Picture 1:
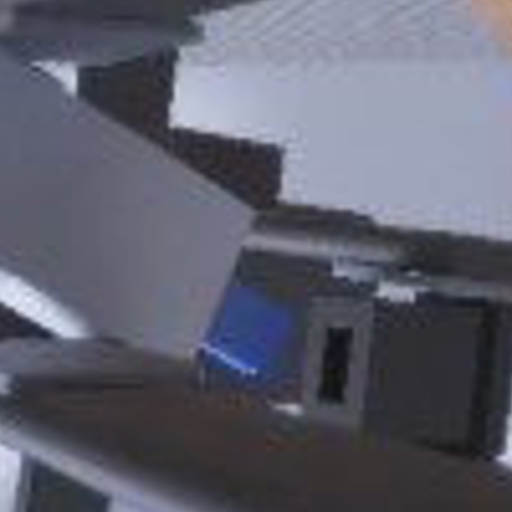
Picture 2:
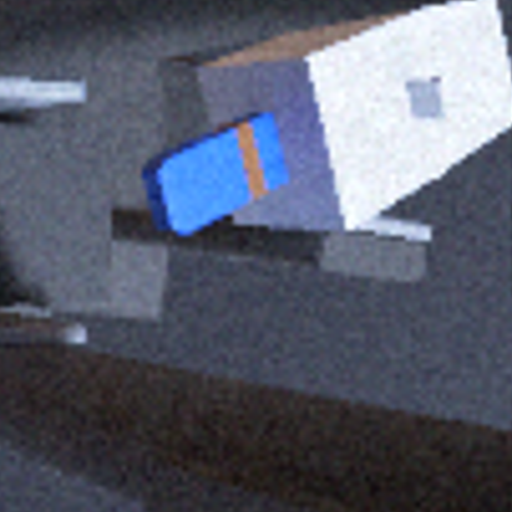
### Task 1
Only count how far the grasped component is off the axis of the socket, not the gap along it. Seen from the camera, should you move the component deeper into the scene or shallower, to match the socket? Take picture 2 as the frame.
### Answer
Deeper
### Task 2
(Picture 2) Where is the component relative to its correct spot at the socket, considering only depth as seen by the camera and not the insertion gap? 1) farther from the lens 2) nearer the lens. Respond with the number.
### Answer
2
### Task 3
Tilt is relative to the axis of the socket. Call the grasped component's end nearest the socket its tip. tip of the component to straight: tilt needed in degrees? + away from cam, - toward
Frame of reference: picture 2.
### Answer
+3°
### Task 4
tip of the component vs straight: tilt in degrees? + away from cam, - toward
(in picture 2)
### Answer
-3°
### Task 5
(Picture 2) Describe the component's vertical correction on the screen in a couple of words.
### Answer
Move it down
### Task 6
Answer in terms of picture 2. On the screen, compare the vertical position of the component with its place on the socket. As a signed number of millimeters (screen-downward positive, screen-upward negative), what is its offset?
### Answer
-1 mm
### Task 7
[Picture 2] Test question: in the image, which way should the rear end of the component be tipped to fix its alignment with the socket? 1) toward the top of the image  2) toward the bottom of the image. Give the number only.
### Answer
2
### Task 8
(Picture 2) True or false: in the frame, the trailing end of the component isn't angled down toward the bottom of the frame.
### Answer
True
